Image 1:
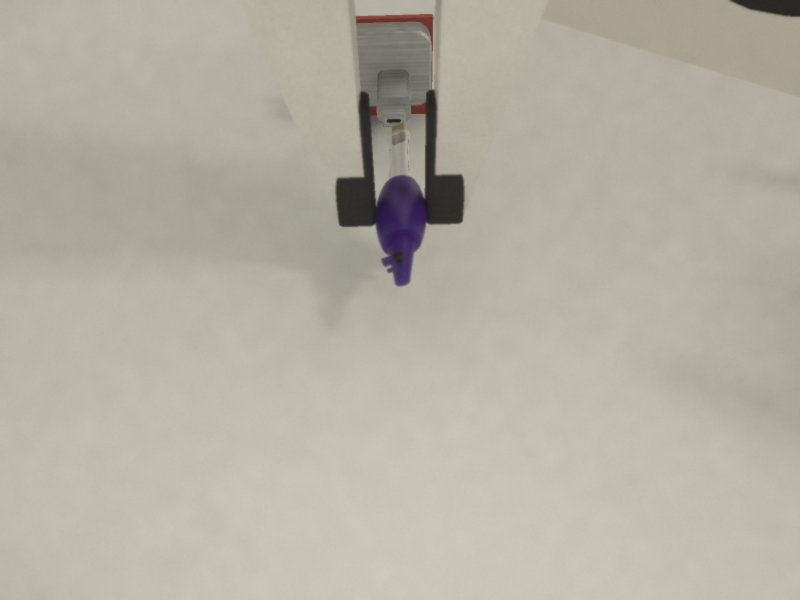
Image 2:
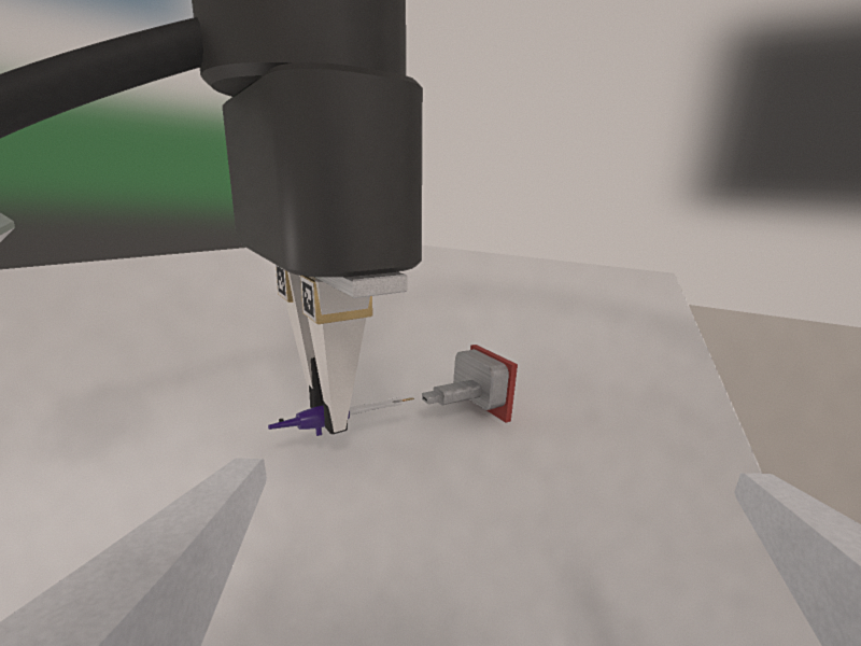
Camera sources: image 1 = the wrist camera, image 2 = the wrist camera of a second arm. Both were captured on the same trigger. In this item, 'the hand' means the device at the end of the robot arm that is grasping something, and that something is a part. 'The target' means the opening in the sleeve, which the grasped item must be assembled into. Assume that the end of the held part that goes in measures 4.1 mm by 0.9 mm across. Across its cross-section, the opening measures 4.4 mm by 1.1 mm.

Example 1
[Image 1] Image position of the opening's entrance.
(393,121)

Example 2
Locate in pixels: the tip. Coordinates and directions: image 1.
(398,125)

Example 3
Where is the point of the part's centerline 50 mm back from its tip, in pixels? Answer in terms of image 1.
(400,218)

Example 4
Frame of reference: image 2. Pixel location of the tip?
(412,398)

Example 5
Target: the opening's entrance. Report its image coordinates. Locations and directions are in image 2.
(424,398)

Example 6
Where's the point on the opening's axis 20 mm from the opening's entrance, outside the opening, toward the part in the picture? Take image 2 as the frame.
(391,405)

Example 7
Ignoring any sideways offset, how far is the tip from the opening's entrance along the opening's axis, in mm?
8.7 mm

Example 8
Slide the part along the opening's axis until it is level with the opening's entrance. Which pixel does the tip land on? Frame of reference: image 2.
(426,395)

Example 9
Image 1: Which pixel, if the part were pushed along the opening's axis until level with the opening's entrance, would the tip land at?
(398,113)

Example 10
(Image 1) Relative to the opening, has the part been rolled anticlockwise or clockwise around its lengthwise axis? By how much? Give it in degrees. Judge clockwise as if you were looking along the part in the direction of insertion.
Anticlockwise, 20°

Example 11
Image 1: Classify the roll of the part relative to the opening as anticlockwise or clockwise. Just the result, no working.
Anticlockwise

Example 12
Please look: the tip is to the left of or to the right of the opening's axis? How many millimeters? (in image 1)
Right, 1.3 mm

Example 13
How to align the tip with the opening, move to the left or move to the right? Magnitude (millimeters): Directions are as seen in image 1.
Left, 1.3 mm

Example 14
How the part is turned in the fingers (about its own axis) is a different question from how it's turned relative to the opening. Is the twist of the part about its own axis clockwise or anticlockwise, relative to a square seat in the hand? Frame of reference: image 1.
Anticlockwise

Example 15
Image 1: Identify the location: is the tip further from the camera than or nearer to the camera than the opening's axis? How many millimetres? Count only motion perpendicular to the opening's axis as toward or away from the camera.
Nearer, 2.3 mm

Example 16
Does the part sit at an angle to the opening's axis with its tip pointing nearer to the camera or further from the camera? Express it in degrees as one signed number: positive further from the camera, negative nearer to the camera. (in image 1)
0

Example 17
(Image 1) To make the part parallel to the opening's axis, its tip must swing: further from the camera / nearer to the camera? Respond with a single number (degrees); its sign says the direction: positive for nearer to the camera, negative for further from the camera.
0

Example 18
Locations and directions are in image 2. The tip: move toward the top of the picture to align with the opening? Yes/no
No

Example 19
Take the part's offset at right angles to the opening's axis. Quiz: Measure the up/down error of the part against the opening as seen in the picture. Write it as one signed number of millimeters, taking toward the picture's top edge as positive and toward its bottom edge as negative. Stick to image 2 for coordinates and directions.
+1.4 mm
